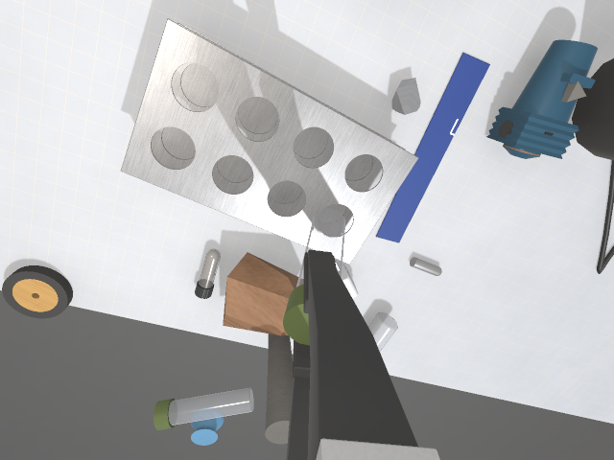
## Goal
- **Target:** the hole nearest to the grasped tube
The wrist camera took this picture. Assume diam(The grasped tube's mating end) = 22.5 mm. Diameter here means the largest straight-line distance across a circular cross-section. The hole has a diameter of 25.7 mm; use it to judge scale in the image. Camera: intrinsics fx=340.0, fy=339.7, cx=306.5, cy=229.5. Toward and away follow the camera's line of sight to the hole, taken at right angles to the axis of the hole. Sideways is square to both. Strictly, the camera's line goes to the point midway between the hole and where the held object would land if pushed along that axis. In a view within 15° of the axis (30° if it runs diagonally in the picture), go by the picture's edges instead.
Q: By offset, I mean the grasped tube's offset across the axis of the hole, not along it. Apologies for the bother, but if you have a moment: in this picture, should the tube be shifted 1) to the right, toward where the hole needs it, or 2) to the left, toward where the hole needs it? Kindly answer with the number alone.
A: 1
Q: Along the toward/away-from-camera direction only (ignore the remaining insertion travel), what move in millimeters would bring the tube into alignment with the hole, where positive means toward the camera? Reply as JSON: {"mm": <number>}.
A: {"mm": -3}
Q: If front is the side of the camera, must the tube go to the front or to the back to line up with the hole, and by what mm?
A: To the back, 3 mm.
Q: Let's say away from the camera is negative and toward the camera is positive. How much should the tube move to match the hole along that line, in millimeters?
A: -3 mm
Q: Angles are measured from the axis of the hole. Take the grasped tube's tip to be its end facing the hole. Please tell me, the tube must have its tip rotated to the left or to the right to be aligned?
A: To the left.
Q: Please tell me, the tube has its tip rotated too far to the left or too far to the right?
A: Too far to the right.
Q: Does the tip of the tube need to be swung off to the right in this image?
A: No.
